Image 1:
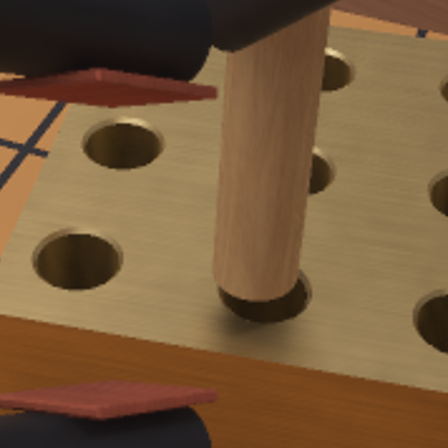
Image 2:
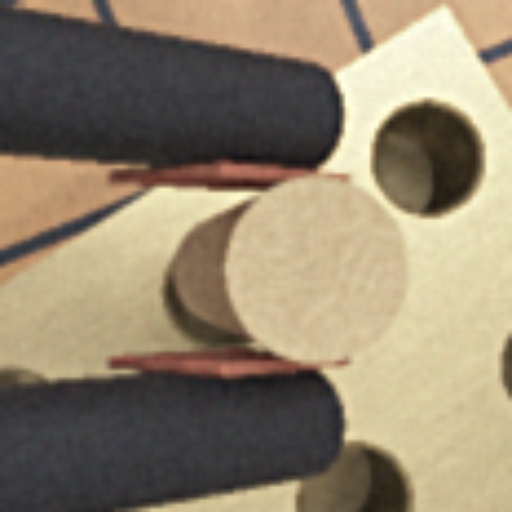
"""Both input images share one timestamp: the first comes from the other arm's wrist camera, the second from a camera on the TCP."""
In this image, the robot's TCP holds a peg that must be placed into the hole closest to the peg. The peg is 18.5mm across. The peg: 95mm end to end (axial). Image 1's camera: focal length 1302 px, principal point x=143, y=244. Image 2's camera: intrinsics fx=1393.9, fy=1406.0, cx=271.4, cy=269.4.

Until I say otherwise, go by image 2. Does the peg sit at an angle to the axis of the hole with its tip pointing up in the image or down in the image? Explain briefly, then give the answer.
Tip at x=228, y=269
50 mm back along its center line: x=264, y=269
If it were straight, that would be at x=257, y=256
The difference has a component of 13.6 px down in the image
At about 7.67 px/mm, that's 13.6 / 7.67 = 1.8 mm
Its back end leans asin(1.8 / 50) = 2° that way, so its tip points up in the image
=> up
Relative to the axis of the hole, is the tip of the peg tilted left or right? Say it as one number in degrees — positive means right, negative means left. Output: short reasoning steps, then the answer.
Tip at x=228, y=269
50 mm back along its center line: x=264, y=269
If it were straight, that would be at x=257, y=256
The difference has a component of 7.5 px right
At about 7.57 px/mm, that's 7.5 / 7.57 = 1.0 mm
Its back end leans asin(1.0 / 50) = 1° that way, so its tip points left
=> -1
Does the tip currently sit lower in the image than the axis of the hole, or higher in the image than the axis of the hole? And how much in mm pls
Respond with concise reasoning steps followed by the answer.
Tip at x=228, y=269, hole at x=222, y=290
Gap along the axis ≈ 7.4 mm
Pushed straight in, it lands at x=225, y=271
Its miss has a component of 19.5 px up in the image
Scale that way ≈ 5.86 px/mm
Offset = 19.5 / 5.86 = 3.3 mm
=> higher, 3.3 mm
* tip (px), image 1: x=255, y=271
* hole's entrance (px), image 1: x=264, y=289
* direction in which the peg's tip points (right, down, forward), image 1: [-0.01, 0.76, 0.65]
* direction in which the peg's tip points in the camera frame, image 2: [-0.13, 0.00, 0.99]
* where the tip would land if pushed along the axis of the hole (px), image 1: x=253, y=295
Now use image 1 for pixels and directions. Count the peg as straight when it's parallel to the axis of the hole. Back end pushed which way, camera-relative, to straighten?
Toward the camera.
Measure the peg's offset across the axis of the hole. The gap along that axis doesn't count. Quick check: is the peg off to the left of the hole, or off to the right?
It's off to the left.
